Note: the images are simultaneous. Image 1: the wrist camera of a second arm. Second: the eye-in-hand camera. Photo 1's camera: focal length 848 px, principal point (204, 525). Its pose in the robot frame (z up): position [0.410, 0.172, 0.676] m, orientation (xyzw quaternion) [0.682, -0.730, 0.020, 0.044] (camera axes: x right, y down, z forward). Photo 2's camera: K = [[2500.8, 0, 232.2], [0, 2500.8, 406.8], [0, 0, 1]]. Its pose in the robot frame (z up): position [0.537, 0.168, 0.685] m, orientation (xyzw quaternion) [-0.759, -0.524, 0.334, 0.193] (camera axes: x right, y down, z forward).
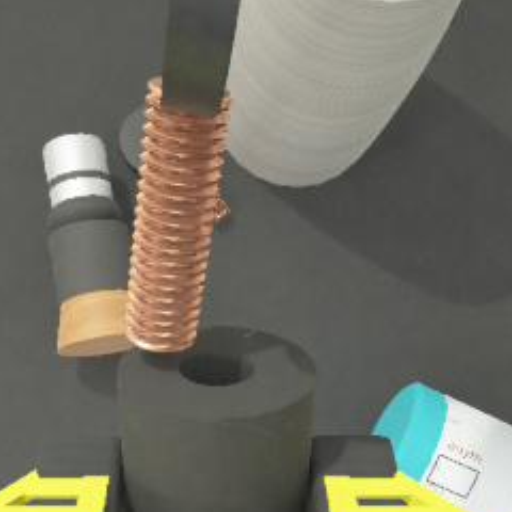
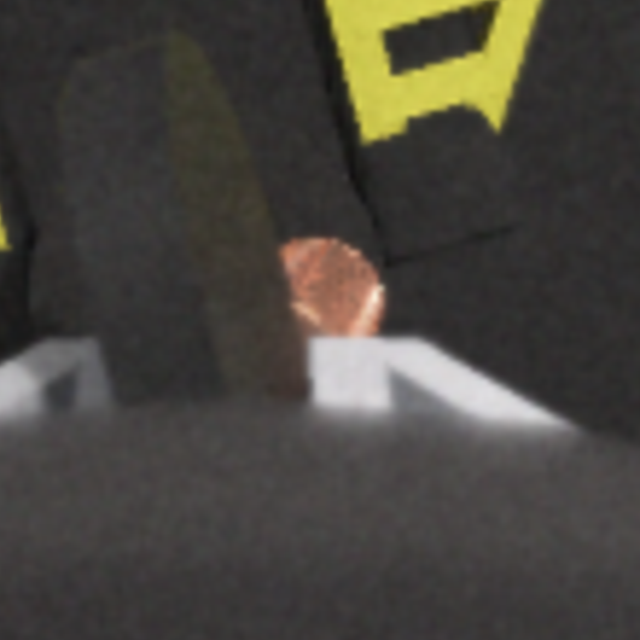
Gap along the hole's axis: 3 mm

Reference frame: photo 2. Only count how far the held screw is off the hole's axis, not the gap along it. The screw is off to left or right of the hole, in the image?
Right
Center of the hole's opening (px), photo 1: (216, 368)
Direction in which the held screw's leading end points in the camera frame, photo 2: [0.14, -0.18, 0.97]
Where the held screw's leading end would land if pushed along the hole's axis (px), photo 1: (160, 359)

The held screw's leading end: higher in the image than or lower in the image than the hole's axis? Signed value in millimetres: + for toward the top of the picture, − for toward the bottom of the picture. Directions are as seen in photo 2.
0

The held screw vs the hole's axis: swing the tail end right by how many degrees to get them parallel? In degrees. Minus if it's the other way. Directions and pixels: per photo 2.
8.6

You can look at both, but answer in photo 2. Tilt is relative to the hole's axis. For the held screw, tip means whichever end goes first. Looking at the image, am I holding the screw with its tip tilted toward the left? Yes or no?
No
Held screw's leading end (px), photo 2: (317, 302)
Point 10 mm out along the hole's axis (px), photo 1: (217, 278)
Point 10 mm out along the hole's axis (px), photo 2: (207, 314)
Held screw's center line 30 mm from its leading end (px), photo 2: (249, 388)
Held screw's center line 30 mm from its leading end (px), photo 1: (198, 22)
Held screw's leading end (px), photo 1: (159, 336)
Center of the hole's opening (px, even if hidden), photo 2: (207, 292)
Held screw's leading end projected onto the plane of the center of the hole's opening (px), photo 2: (315, 296)

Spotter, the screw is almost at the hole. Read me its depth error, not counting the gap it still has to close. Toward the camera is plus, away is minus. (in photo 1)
-2 mm
